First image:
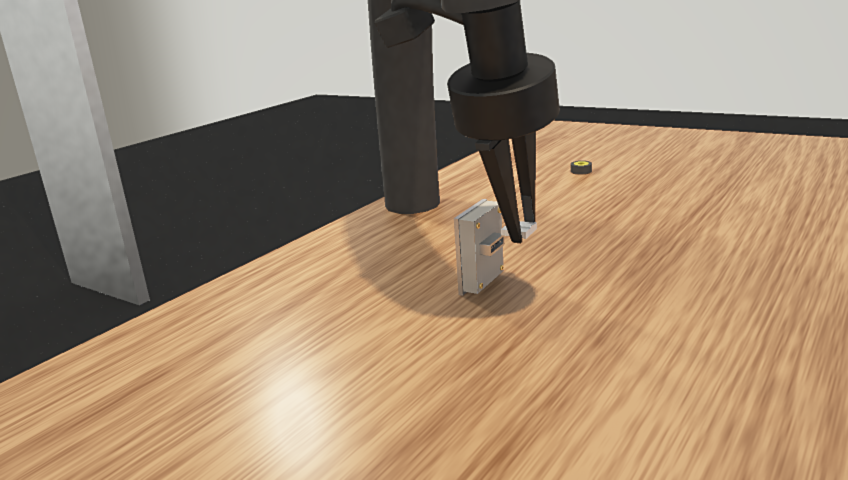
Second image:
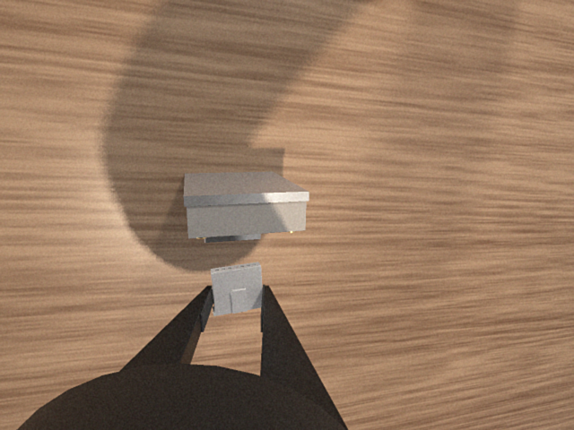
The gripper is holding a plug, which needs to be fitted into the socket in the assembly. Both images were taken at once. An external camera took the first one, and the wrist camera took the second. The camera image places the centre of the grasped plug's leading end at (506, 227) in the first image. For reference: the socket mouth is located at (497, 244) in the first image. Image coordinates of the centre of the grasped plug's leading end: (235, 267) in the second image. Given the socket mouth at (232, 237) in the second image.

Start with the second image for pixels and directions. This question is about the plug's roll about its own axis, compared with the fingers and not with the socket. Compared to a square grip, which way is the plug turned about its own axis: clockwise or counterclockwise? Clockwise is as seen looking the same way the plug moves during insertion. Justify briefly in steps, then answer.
Across its leading end, its midline runs from (210, 270) to (260, 263)
Square in the fingers, that would run from (210, 268) to (260, 266)
So it's rolled about 14° clockwise
=> Clockwise

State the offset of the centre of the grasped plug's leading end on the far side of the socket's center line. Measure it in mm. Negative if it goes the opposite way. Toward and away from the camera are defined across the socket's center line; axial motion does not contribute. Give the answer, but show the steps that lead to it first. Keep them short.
The second image: leading end at (235, 267), socket at (232, 237)
The first image: leading end at (506, 227), socket at (497, 244)
Let g be the gap along the axis, d the offset away from the second image's camera, and s the offset to the right in the second image
s ≈ 1.4 mm
In the second image it looks 14.3 mm out along the axis: 0.95 g - 0.31 d = 14.3
In the first image it looks -15.6 mm across the axis (down is positive): 0.86 d - 0.52 s = -15.6
Solving: g = 9.4 mm, d = -17.3 mm
=> -17.3

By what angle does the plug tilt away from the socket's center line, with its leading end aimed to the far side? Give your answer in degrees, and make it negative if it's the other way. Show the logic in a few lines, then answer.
Leading end at (235, 267)
20 mm back along its center line: (238, 304)
If it were straight, that would be at (236, 304)
The difference has a component of 0.2 px to the far side
At about 0.98 px/mm, that's 0.2 / 0.98 = 0.2 mm
Its tail end leans asin(0.2 / 20) = 1° that way, so its leading end points to the near side
=> -1

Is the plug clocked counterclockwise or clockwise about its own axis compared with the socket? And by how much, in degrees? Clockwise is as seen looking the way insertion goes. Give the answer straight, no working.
1° clockwise
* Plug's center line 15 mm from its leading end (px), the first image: (523, 229)
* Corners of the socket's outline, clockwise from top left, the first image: (490, 246), (503, 236), (503, 243), (491, 253)
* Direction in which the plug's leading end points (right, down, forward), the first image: [-0.88, -0.12, 0.47]
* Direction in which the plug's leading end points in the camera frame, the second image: [-0.03, -0.96, -0.26]
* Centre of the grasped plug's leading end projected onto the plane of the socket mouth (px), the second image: (235, 248)
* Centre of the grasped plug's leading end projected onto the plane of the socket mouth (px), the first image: (496, 226)
